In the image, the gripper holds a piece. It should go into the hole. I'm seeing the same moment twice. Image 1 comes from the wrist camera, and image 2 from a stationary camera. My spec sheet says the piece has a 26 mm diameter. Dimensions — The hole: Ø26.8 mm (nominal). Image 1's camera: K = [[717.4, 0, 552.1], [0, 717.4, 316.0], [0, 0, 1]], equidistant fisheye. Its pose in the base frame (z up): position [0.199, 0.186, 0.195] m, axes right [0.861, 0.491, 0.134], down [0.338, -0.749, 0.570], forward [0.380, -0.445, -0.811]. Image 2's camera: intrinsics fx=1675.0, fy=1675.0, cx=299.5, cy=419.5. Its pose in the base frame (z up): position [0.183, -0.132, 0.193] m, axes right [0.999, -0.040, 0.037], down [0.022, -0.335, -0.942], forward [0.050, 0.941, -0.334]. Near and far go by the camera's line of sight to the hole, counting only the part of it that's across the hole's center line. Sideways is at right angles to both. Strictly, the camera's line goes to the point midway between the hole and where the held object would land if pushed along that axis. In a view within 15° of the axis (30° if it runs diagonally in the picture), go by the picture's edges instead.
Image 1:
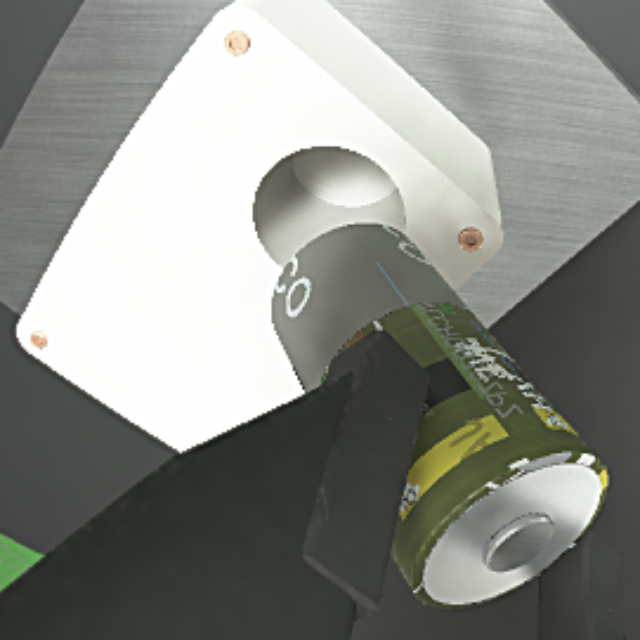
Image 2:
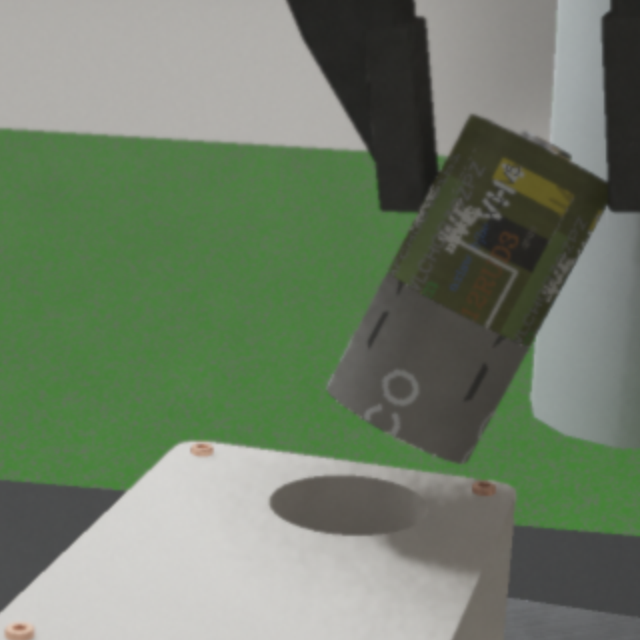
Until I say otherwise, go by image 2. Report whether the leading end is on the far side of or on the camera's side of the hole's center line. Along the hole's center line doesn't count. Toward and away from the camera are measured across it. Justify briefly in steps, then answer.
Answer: Image 2: leading end at [395, 426], hole at [348, 504]
Image 1: leading end at [349, 295], hole at [328, 218]
Let g be the gap along the axis, d the offset away from image 2's camera, and s the offset to the right in image 2
s ≈ 7.1 mm
In image 2 it looks 13.0 mm out along the axis: 0.93 g + 0.38 d - 0.01 s = 13.0
In image 1 it looks 10.5 mm out along the axis: 0.47 g - 0.86 d + 0.18 s = 10.5
Solving: g = 15.1 mm, d = -2.5 mm
=> camera's side
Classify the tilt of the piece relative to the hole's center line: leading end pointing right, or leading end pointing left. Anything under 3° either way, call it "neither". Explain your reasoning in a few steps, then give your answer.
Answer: Leading end at [395, 426]
50 mm back along its center line: [543, 150]
If it were straight, that would be at [414, 118]
The difference has a component of 134.4 px right
At about 6.45 px/mm, that's 134.4 / 6.45 = 20.8 mm
Its tail end leans asin(20.8 / 50) = 25° that way, so its leading end points left
=> left
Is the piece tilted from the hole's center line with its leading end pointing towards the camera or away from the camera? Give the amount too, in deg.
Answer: 10° towards
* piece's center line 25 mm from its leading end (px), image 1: [417, 398]
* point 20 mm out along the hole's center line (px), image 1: [310, 281]
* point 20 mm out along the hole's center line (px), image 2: [354, 390]
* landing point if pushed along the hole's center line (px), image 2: [390, 512]
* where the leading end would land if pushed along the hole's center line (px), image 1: [358, 247]
